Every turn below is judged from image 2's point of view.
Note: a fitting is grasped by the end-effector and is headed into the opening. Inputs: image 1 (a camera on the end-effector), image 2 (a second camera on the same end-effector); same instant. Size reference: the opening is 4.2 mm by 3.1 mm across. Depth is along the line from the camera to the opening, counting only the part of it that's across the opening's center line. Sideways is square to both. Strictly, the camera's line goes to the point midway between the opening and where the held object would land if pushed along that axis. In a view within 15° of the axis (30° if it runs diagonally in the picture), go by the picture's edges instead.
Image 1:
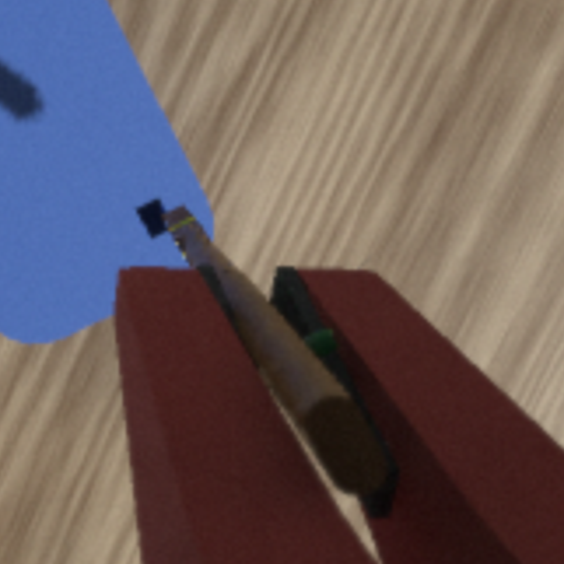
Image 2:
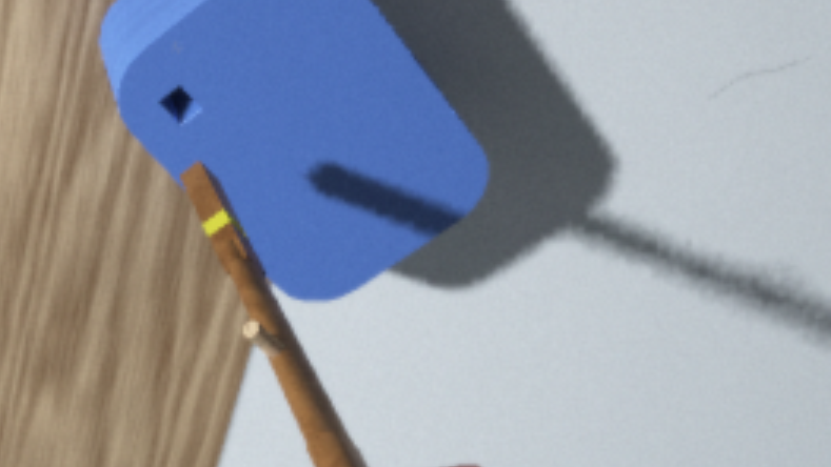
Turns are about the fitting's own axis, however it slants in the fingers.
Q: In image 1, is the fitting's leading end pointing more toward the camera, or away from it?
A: away
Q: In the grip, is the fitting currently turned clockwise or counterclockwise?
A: counterclockwise
